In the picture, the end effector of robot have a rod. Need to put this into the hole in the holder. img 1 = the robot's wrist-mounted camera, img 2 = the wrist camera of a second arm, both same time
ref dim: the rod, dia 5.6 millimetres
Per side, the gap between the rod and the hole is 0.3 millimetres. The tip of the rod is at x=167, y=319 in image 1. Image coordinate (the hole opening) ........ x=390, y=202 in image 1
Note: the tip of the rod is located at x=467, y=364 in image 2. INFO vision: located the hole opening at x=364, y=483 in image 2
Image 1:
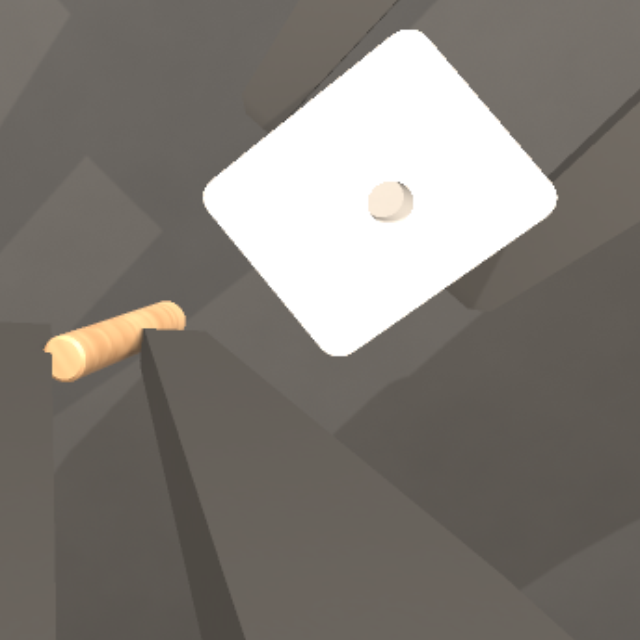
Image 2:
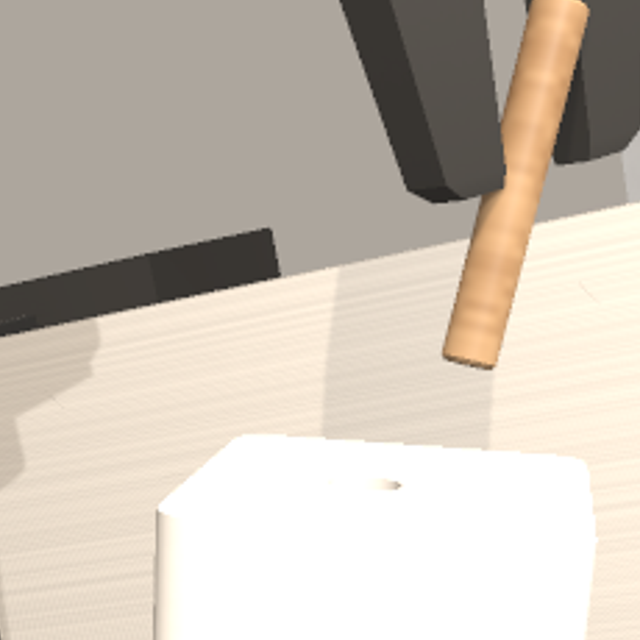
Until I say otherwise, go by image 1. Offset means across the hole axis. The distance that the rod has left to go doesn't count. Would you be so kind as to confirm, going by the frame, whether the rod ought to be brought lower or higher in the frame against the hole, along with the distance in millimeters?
Higher, 17 mm
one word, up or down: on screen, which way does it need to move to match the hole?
up
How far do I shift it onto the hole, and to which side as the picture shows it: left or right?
30 mm to the right
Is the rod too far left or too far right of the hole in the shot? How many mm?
Left, 30 mm
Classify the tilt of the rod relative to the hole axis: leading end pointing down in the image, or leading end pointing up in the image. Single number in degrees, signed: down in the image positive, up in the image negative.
1
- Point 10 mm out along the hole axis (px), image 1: x=396, y=206
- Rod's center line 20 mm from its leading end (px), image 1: x=113, y=340
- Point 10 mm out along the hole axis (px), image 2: x=373, y=360
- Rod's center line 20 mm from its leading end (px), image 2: x=519, y=162
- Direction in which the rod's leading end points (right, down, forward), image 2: [-0.23, 0.96, 0.17]
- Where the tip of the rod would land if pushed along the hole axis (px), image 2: x=462, y=425
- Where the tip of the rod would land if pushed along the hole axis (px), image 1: x=172, y=313
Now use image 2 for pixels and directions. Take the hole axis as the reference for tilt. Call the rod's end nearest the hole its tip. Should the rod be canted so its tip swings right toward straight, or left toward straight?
Right
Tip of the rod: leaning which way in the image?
Left
